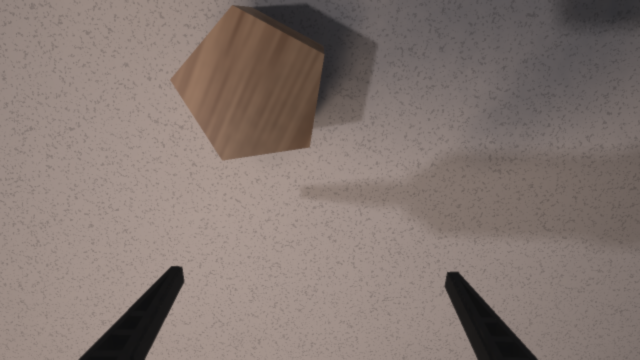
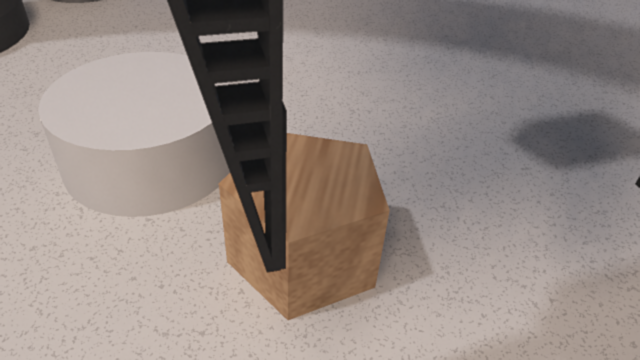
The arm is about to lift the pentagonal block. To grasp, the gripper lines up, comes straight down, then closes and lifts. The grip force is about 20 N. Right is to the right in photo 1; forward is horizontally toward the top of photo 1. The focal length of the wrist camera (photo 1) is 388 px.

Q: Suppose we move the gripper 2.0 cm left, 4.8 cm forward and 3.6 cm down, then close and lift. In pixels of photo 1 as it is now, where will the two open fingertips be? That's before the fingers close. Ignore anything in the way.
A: (141, 100) and (376, 105)

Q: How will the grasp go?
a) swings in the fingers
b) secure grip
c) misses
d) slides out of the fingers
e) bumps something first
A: b

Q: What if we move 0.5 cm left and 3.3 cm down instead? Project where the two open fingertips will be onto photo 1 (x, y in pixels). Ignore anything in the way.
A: (199, 222) and (409, 226)

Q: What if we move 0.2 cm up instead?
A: (182, 277) and (447, 282)

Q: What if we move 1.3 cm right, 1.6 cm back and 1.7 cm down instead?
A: (239, 281) and (461, 286)

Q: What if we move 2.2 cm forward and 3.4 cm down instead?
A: (205, 169) and (425, 174)

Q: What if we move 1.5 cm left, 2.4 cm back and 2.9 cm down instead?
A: (178, 279) and (381, 283)
